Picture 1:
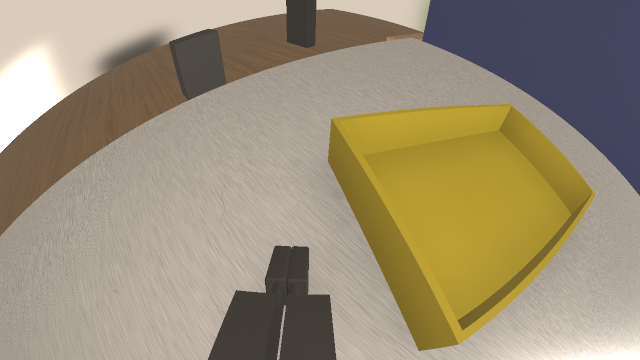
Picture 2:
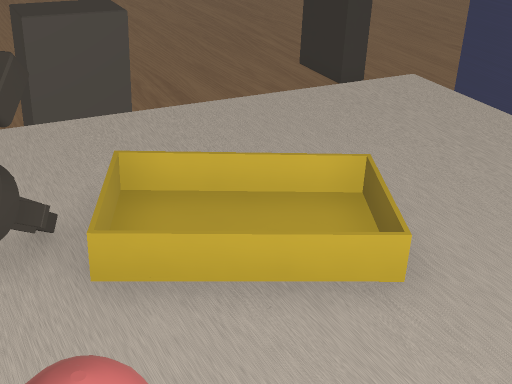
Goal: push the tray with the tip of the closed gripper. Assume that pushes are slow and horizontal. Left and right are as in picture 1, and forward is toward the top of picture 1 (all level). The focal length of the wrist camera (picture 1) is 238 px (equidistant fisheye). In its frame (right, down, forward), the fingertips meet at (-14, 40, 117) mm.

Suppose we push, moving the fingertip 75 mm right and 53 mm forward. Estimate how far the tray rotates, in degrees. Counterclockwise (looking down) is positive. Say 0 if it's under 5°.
-6
